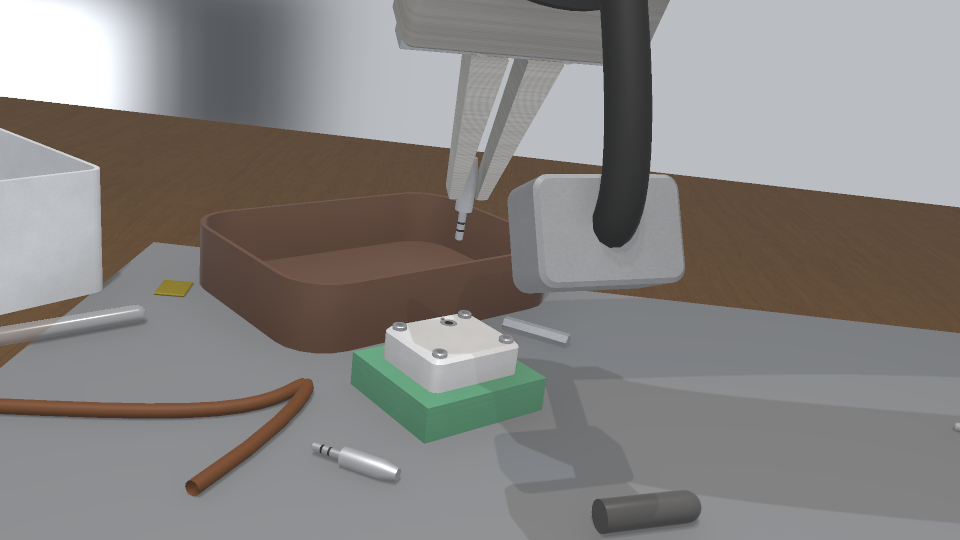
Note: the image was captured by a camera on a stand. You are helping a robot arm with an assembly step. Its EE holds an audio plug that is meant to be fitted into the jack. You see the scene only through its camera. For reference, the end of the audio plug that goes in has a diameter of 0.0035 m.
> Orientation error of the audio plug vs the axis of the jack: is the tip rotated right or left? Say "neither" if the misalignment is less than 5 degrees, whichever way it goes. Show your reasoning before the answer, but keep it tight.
Tip at [458, 239]
30 mm back along its center line: [469, 175]
If it were straight, that would be at [465, 175]
The difference has a component of 3.4 px right
At about 2.27 px/mm, that's 3.4 / 2.27 = 1.5 mm
Its back end leans asin(1.5 / 30) = 3° that way, so its tip points left
Answer: neither
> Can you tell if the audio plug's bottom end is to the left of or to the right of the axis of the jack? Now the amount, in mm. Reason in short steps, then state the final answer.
Tip at [458, 239], jack at [448, 322]
Gap along the axis ≈ 42.0 mm
Pushed straight in, it lands at [449, 325]
Its miss has a component of 0.7 px right
Scale that way ≈ 2.14 px/mm
Offset = 0.7 / 2.14 = 0.3 mm
Answer: Right, 0.3 mm
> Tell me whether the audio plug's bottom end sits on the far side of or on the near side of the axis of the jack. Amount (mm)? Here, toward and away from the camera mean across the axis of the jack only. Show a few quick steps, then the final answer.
Tip at [458, 239], jack at [448, 322]
Gap along the axis ≈ 42.0 mm
Pushed straight in, it lands at [449, 325]
Its miss has a component of 2.3 px to the near side
Scale that way ≈ 0.82 px/mm
Offset = 2.3 / 0.82 = 2.8 mm
Answer: Near side, 2.8 mm
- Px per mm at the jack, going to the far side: 0.8
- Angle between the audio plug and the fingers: 28 degrees
